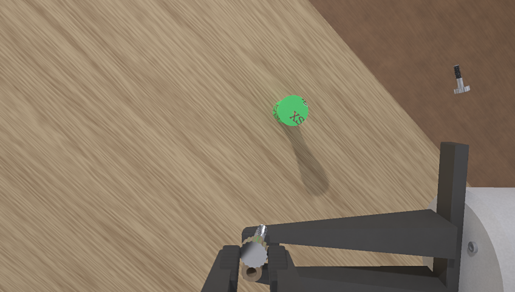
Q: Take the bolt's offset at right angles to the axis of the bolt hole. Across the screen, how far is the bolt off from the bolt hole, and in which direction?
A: 3 mm to the right
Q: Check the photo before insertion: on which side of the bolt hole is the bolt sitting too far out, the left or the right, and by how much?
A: The right, 3 mm
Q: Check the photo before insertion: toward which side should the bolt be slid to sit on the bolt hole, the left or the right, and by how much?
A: The left, 3 mm
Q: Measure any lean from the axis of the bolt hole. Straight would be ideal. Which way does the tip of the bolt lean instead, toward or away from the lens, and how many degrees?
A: Toward the lens, 4°
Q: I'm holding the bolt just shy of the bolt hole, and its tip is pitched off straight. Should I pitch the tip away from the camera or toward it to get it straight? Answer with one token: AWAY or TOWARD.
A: AWAY
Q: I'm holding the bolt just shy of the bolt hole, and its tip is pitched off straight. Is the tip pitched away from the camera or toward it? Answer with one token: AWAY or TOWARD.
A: TOWARD
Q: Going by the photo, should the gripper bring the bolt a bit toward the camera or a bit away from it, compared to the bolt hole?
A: A bit away from the camera, 24 mm.
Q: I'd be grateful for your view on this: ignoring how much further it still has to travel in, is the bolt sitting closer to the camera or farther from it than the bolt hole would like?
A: closer
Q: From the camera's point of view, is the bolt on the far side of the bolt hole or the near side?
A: The near side
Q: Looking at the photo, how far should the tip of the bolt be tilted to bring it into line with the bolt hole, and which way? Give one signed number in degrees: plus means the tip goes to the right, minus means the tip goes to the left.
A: -7°
